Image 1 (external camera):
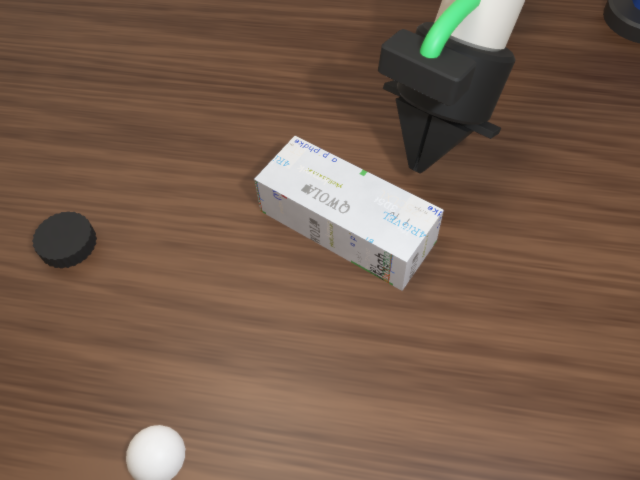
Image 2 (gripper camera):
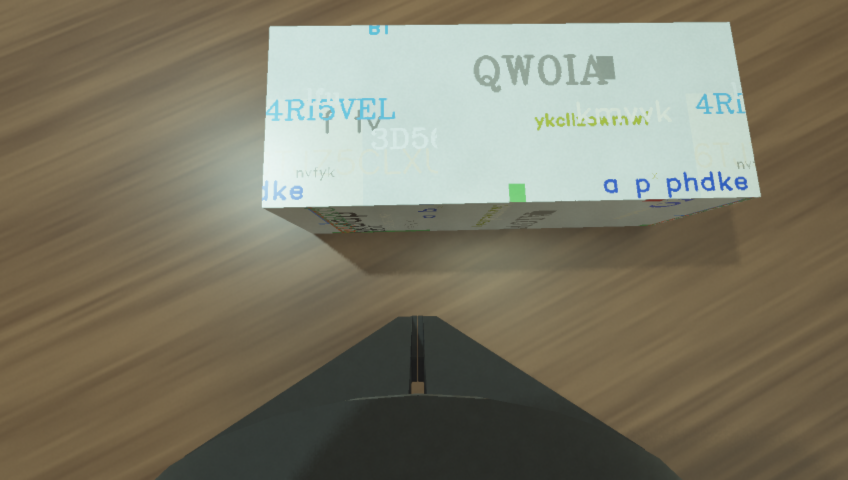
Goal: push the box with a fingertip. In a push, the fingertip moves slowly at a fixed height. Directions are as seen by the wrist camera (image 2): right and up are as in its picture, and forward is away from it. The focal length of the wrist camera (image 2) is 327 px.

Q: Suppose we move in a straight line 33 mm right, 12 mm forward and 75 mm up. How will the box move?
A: It slides along with almost no turn.

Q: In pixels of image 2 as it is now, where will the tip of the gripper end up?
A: [510, 110]

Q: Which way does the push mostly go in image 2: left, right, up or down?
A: up

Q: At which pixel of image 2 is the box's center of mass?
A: [492, 142]

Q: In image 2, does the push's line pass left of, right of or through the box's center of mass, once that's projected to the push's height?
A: Through it
